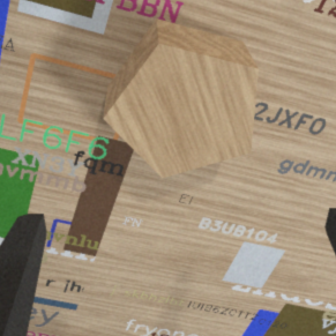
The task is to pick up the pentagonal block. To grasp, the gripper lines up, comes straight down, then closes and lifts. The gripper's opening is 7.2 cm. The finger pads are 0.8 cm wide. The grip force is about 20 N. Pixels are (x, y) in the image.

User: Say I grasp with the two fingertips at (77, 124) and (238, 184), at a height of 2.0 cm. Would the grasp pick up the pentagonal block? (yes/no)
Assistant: no
